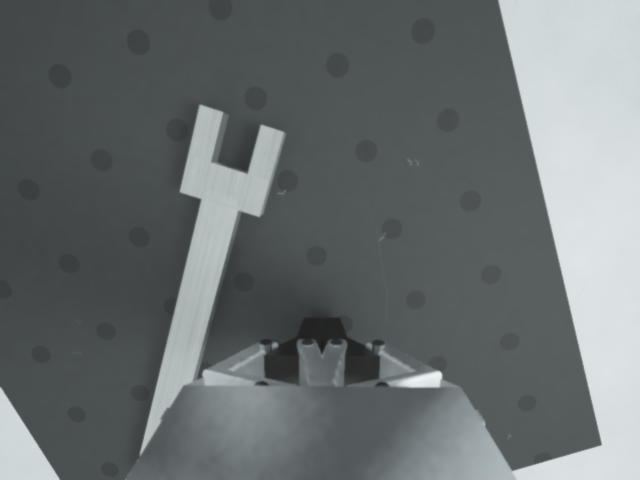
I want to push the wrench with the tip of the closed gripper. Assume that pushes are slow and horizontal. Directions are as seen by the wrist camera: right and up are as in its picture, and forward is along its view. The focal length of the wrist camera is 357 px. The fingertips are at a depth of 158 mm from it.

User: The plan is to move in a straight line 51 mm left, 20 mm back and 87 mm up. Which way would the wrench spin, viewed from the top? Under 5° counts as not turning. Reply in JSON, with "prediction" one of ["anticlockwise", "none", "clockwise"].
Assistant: {"prediction": "anticlockwise"}

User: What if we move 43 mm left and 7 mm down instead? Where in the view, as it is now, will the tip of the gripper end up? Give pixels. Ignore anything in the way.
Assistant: (224, 355)
